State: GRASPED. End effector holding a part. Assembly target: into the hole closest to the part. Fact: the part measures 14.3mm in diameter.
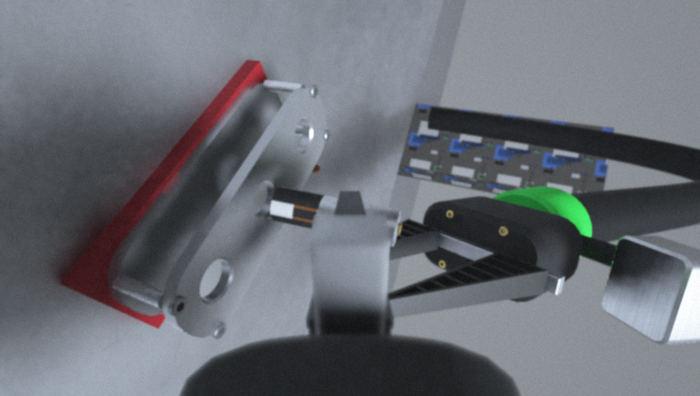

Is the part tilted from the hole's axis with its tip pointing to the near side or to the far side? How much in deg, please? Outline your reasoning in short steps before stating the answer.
If it were straight, the part would be seen about 60° from end-on
It's seen about 68° from end-on
Its rear end leans 68 - 60 = 8° to the far side, so its tip points to the near side
So: near side, 8 degrees
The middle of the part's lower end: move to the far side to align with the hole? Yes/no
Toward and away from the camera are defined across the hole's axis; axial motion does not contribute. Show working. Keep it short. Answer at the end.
Tip at (277, 203), hole at (266, 199)
Gap along the axis ≈ 4.5 mm
Pushed straight in, it lands at (267, 201)
Its miss has a component of 2.3 px to the far side
Scale that way ≈ 1.31 px/mm
Offset = 2.3 / 1.31 = 1.8 mm
So: no
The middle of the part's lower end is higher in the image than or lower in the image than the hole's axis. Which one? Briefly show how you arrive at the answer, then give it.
Tip at (277, 203), hole at (266, 199)
Gap along the axis ≈ 4.5 mm
Pushed straight in, it lands at (267, 201)
Its miss has a component of 1.7 px toward the bottom of the picture
Scale that way ≈ 2.43 px/mm
Offset = 1.7 / 2.43 = 0.7 mm
So: lower
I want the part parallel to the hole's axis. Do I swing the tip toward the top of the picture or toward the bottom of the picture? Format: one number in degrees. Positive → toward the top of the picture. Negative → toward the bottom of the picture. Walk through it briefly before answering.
Tip at (277, 203)
50 mm back along its center line: (397, 228)
If it were straight, that would be at (394, 233)
The difference has a component of 5.4 px toward the top of the picture
At about 2.67 px/mm, that's 5.4 / 2.67 = 2.0 mm
Its rear end leans asin(2.0 / 50) = 2° that way, so its tip points toward the bottom of the picture
So: 2
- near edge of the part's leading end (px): (270, 201)
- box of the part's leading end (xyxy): [269, 186, 284, 220]
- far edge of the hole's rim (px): (275, 201)
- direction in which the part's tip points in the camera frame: [-0.96, -0.19, 0.19]
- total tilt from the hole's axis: 8 degrees
